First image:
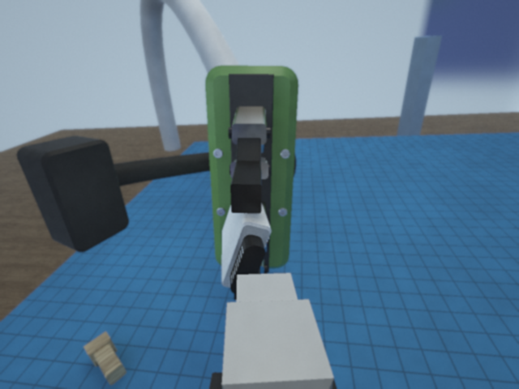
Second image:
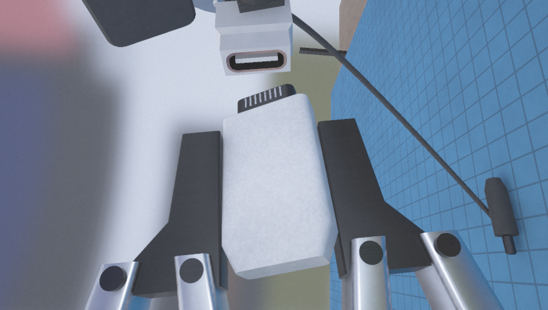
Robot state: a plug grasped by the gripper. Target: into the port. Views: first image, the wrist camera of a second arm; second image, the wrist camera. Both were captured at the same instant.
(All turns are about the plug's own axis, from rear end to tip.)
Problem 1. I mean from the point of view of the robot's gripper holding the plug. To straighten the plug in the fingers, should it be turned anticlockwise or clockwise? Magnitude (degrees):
19° clockwise
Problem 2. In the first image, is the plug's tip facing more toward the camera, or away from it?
Toward
